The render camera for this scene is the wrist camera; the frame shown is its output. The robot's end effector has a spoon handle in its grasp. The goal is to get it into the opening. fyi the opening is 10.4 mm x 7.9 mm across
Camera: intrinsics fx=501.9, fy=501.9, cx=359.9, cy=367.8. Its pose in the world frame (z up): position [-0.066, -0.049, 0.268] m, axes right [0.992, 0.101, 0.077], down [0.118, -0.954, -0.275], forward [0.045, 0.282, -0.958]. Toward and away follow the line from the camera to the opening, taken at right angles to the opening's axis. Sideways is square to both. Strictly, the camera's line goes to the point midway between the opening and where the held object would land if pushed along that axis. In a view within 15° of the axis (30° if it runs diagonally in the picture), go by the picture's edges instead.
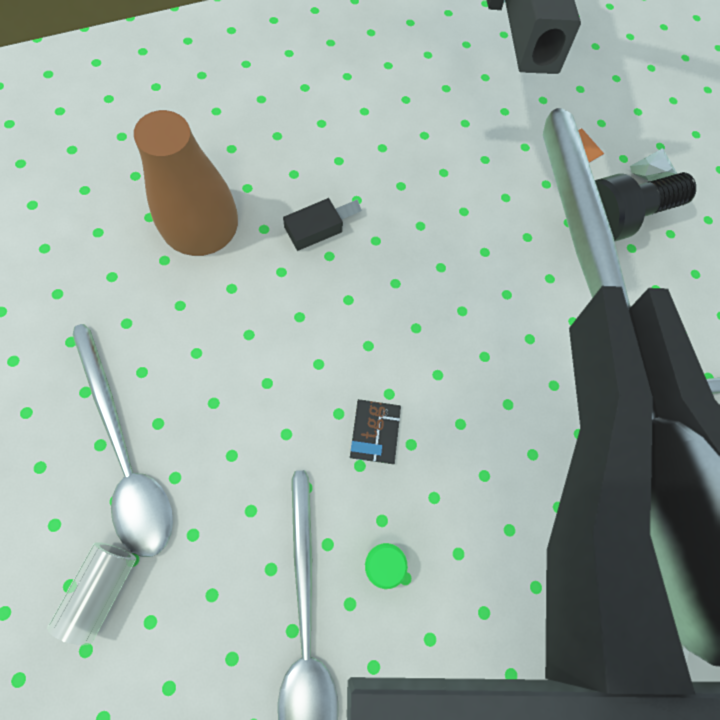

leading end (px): [554, 116]
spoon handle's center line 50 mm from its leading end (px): [601, 270]
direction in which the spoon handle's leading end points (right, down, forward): [-0.05, -0.91, 0.42]
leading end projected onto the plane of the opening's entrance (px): [542, 63]
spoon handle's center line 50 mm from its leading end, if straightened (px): [590, 270]

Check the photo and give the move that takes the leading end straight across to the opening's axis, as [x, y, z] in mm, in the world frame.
[-0.3, 0.7, 4.5]

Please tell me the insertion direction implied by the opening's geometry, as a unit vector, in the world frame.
[-0.09, 0.98, -0.15]

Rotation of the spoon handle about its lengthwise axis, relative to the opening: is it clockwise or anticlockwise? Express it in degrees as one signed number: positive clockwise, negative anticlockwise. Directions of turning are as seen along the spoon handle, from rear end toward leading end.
+11

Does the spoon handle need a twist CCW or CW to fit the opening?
It needs an 11° twist CCW.

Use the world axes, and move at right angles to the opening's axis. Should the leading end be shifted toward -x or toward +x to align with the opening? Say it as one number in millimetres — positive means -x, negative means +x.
0

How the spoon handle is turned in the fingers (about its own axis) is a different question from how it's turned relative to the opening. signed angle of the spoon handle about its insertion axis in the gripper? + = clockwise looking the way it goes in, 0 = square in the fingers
+11°

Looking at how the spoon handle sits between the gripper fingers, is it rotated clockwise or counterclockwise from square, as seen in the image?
Clockwise

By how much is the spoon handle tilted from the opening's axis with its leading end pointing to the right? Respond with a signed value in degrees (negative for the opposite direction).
-3

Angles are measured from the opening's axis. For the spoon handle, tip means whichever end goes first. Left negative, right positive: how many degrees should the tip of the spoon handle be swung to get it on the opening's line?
3°

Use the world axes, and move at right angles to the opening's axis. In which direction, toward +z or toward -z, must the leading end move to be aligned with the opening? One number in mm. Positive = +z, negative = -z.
+4

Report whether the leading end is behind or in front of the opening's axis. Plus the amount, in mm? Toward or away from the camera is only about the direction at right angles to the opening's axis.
behind, 4 mm

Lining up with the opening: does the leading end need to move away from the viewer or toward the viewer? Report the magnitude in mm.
toward, 4 mm
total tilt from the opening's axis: 3°
